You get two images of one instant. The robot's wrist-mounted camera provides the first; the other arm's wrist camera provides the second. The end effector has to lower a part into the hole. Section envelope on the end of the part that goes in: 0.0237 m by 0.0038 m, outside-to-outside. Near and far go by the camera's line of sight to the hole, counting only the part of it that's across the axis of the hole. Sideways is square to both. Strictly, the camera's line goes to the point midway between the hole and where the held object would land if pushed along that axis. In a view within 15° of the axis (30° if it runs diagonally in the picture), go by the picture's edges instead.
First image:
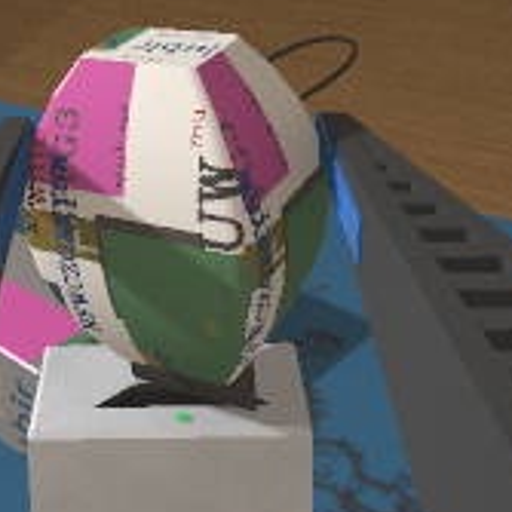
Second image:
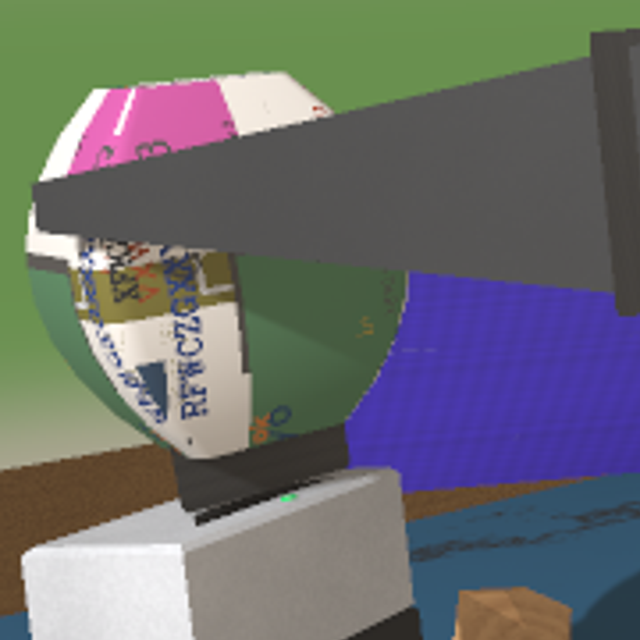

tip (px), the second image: (264, 488)
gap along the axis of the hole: 1 mm

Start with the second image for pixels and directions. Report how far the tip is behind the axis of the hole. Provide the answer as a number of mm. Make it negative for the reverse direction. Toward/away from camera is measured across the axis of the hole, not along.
2

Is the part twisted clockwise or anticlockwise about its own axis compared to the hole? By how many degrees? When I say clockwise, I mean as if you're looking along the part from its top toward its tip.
clockwise, 30 degrees

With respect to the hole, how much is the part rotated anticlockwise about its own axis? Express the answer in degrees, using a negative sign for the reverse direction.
-30
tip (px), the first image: (198, 388)
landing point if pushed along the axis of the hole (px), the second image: (265, 495)
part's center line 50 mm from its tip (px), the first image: (166, 106)
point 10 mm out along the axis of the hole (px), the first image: (181, 341)
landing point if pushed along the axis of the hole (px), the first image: (198, 393)
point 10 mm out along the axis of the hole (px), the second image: (245, 432)
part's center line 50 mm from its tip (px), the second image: (204, 150)
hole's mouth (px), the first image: (182, 394)

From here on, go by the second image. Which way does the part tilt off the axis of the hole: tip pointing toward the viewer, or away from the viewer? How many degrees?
away, 4 degrees

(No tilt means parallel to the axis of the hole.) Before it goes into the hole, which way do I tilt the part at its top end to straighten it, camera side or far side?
Far side

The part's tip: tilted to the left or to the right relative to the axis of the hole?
right

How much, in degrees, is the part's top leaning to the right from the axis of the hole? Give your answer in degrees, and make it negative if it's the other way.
-3
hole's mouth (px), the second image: (253, 500)

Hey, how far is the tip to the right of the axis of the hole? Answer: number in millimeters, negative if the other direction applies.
2

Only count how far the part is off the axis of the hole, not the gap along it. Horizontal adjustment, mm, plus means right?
-2 mm
